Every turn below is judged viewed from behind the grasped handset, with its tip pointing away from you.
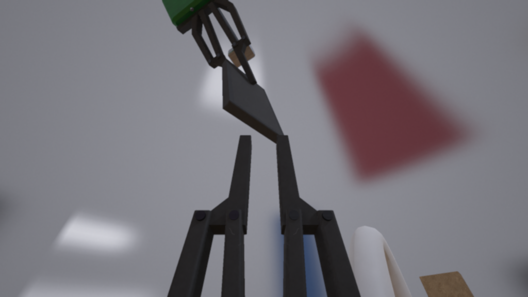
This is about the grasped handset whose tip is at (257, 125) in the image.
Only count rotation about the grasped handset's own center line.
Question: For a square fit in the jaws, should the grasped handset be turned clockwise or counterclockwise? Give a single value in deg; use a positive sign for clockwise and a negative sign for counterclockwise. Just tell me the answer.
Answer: -18
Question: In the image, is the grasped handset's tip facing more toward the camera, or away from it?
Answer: toward
